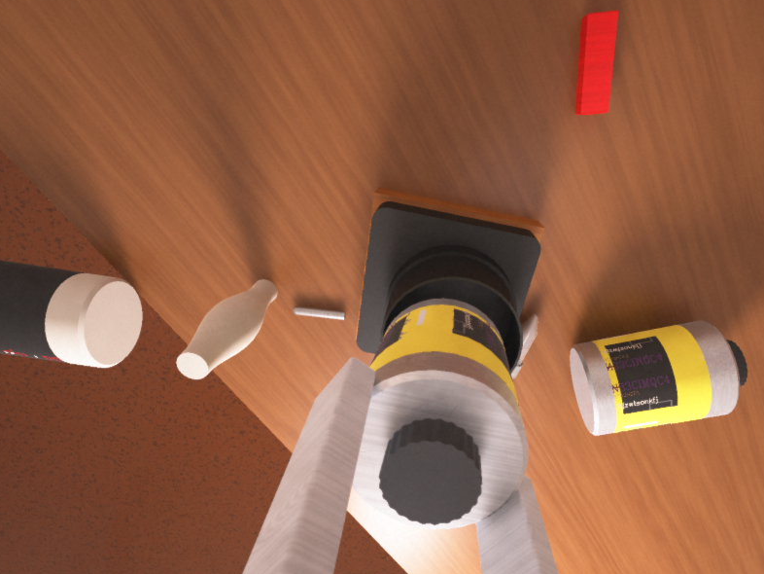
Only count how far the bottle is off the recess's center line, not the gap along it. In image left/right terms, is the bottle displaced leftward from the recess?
Yes

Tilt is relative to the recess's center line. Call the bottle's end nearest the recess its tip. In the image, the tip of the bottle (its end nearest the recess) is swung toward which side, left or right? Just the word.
right

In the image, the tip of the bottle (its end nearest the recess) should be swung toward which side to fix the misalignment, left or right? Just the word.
left

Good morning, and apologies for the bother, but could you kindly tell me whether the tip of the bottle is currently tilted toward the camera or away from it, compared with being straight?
Away

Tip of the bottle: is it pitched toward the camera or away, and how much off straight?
Away, 7.0°

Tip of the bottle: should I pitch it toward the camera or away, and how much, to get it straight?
Toward, 7.0°

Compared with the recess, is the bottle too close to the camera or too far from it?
Too far

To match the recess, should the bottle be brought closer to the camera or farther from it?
Closer

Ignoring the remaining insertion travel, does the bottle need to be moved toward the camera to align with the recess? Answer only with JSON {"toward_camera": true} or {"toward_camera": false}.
{"toward_camera": true}
